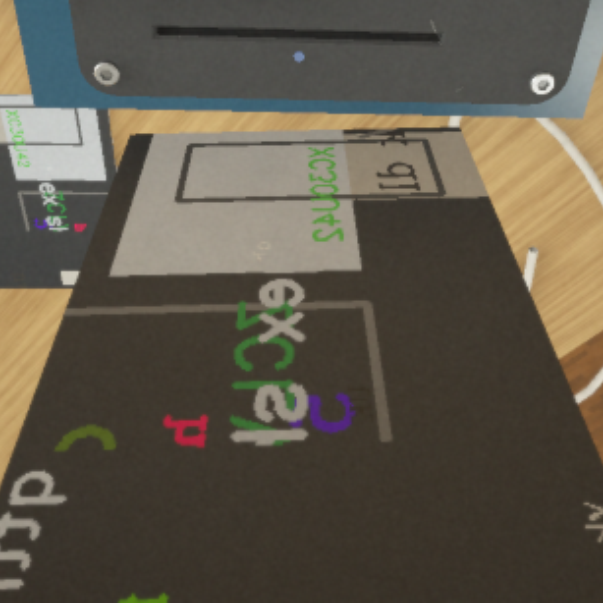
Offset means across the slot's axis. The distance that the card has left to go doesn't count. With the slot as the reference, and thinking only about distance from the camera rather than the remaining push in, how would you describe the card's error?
Further from the camera than the target
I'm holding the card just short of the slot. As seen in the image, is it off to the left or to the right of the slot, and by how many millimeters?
To the left, 1.5 mm
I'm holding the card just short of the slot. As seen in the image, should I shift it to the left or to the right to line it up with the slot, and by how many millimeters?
To the right, 1.5 mm
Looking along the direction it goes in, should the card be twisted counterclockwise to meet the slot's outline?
No.
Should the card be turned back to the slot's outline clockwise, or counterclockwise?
clockwise
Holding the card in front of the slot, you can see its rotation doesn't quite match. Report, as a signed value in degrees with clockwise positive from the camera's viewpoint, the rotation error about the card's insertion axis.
-3 degrees
